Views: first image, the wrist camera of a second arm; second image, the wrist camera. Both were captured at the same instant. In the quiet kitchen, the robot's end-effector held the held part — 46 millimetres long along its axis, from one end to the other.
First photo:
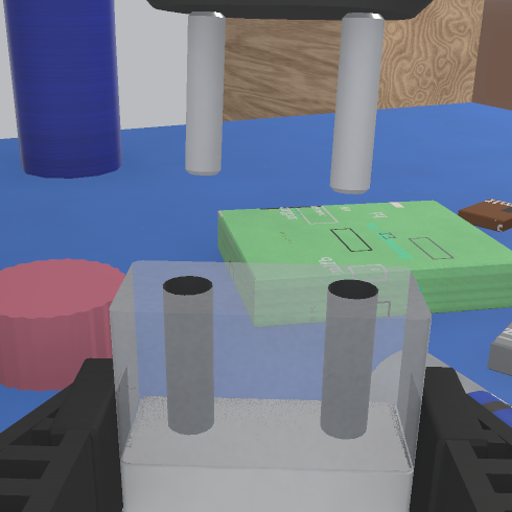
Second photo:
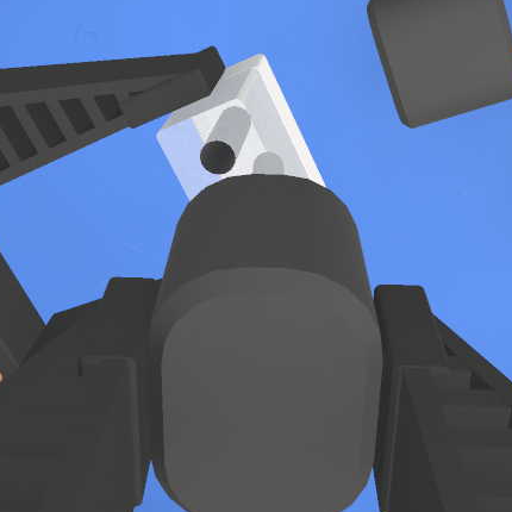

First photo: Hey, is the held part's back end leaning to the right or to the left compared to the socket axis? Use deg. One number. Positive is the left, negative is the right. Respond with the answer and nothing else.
-2
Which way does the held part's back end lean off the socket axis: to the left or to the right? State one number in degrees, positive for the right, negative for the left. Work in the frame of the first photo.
2
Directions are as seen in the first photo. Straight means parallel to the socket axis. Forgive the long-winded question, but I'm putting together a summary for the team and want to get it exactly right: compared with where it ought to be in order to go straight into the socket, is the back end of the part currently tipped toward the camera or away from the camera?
Away
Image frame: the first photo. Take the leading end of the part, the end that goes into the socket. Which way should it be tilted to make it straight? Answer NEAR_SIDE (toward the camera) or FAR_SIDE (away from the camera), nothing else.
FAR_SIDE
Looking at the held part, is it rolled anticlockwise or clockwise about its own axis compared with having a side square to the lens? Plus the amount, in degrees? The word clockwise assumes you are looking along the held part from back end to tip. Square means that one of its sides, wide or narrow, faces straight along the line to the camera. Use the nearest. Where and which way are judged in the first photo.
clockwise, 26 degrees
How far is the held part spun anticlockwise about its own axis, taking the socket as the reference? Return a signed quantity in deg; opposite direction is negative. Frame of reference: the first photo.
-26
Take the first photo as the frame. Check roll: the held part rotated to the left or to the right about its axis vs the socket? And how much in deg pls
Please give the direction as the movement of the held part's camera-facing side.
left, 26 degrees
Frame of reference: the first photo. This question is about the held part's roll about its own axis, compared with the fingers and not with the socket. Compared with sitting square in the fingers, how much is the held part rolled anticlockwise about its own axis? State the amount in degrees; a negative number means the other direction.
0
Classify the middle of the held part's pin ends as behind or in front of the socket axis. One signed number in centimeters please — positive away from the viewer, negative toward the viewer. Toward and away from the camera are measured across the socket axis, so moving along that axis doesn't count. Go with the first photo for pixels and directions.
0.6
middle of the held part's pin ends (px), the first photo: (272, 182)
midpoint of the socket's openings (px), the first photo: (270, 287)
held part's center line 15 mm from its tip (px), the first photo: (279, 46)
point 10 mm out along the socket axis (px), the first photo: (272, 203)
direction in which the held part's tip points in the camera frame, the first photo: [-0.04, 0.96, 0.28]
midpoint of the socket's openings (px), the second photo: (243, 208)
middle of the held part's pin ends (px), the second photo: (266, 224)
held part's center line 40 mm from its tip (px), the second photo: (263, 382)
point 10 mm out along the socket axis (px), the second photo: (233, 234)
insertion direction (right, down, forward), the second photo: [0.15, -0.40, 0.90]
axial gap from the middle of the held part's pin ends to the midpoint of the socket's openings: 1.1 cm
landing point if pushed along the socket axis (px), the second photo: (274, 195)
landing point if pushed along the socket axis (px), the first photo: (270, 268)
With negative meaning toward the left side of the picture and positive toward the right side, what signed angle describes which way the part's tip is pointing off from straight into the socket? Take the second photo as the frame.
-6°
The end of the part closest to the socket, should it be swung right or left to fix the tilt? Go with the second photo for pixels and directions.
It should be swung right.
